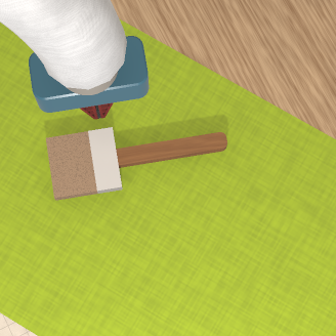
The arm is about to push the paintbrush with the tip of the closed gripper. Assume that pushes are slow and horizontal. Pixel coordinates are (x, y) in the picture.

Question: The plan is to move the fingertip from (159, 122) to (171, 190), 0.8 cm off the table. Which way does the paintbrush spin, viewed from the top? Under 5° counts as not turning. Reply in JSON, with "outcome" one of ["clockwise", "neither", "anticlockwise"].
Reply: {"outcome": "clockwise"}

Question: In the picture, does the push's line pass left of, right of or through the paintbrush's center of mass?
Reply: Right of it

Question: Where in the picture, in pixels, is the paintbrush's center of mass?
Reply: (114, 158)

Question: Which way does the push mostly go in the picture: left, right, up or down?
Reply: down
